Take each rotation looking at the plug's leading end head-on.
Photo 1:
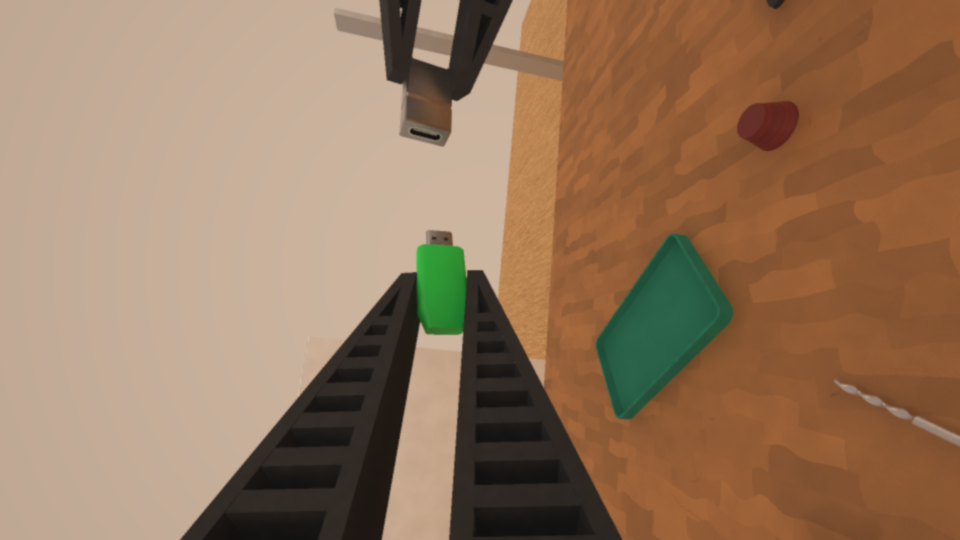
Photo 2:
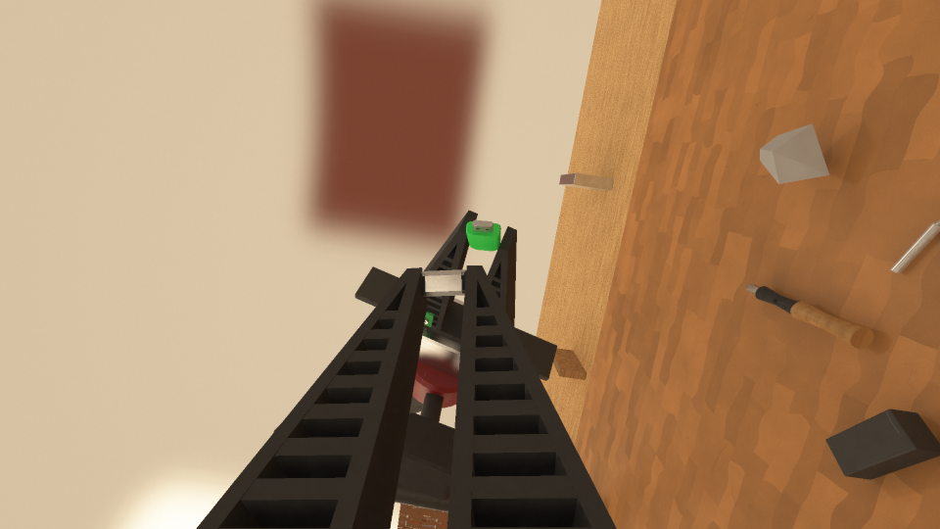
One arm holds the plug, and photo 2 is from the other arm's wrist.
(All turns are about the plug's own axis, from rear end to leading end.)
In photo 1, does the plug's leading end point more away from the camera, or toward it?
away

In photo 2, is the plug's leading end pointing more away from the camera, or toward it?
toward

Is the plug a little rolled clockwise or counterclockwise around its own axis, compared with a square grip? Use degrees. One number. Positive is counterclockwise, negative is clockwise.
17

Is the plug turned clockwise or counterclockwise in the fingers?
counterclockwise
